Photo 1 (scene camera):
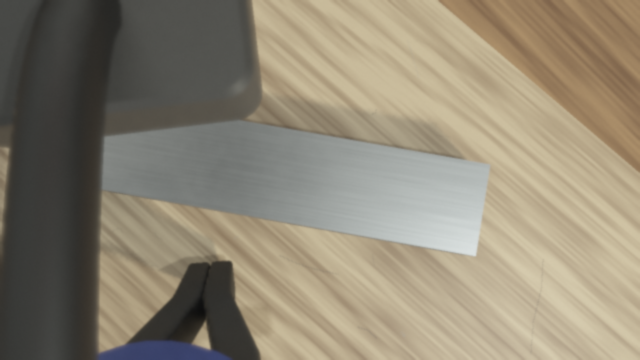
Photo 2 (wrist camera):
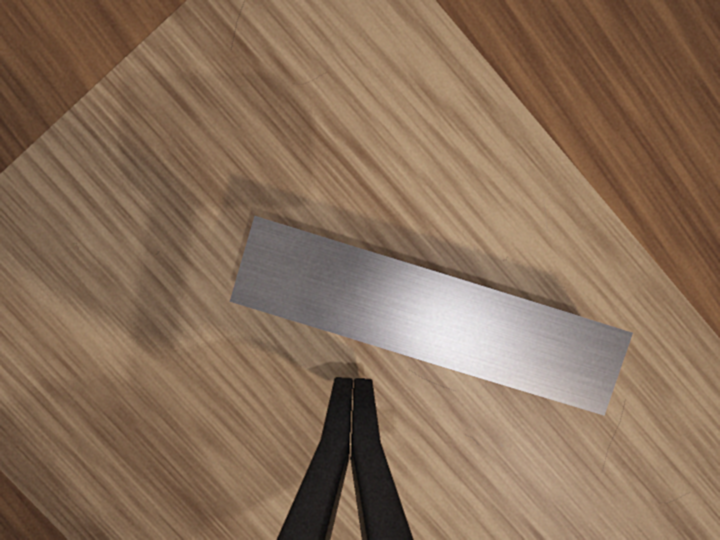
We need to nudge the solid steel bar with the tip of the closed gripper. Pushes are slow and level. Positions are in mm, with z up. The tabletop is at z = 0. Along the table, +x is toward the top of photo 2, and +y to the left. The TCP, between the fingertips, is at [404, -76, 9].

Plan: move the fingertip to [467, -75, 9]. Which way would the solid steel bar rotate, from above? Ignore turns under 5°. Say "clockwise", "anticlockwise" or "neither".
clockwise

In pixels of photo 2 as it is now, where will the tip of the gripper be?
[351, 240]

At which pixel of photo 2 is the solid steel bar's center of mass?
[425, 311]

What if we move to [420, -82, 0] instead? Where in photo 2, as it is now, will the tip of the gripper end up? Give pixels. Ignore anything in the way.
[366, 345]

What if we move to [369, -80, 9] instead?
[363, 471]

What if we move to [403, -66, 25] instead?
[325, 414]
